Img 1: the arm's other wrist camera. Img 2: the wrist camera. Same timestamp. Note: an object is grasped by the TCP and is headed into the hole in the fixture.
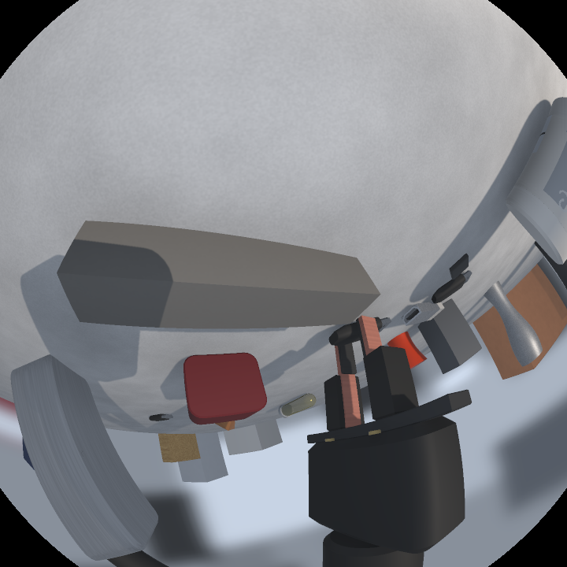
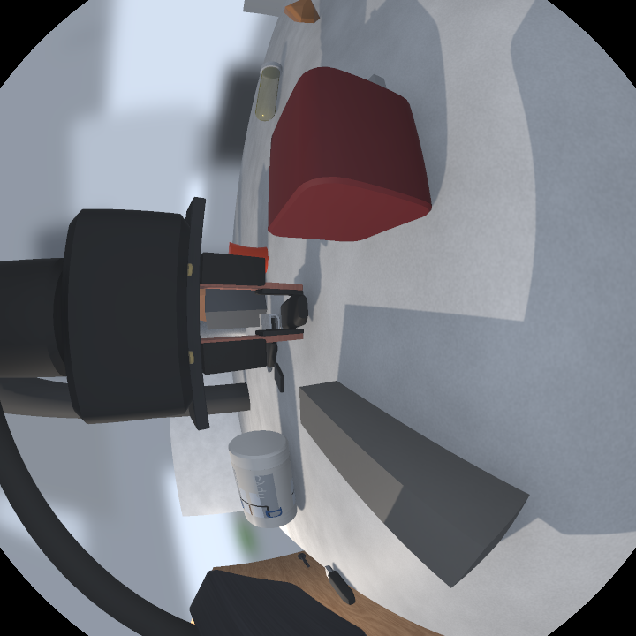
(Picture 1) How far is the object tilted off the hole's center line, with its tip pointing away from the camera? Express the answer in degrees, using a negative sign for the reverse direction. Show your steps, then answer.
If it were straight, the object would be seen about 38° from end-on
It's seen about 46° from end-on
Its rear end leans 46 - 38 = 8° farther from the camera, so its tip points closer to the camera
Answer: -8
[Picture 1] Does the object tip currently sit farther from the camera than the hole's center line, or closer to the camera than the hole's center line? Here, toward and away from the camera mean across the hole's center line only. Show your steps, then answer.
Picture 1: tip at (384, 324), hole at (411, 315)
Picture 2: tip at (283, 318), hole at (274, 325)
Let g be the gap along the axis, d the offset away from picture 1's camera, and s the offset downward in picture 1
s ≈ 2.8 mm
In picture 1 it looks 18.3 mm out along the axis: 0.51 g + 0.86 d - 0.01 s = 18.3
In picture 2 it looks -5.7 mm across the axis (down is positive): -0.98 d - 0.19 s = -5.7
Solving: g = 27.0 mm, d = 5.3 mm
Answer: Farther
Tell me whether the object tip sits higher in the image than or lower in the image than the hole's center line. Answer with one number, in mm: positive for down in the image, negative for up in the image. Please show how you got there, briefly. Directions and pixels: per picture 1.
Tip at (384, 324), hole at (411, 315)
Gap along the axis ≈ 27.0 mm
Pushed straight in, it lands at (405, 320)
Its miss has a component of 3.8 px down in the image
Scale that way ≈ 1.37 px/mm
Offset = 3.8 / 1.37 = 2.8 mm
Answer: 2.8
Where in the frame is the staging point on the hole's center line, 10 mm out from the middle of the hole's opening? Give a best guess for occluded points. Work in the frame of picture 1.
(403, 316)
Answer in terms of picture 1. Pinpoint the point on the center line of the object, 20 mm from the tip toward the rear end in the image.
(361, 330)
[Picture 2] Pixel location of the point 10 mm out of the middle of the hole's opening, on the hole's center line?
(278, 326)
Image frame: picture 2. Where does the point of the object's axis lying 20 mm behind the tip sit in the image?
(291, 313)
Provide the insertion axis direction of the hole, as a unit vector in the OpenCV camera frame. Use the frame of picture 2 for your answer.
[-0.39, -0.02, 0.92]
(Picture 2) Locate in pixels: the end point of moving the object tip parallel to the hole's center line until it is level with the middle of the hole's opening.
(274, 317)
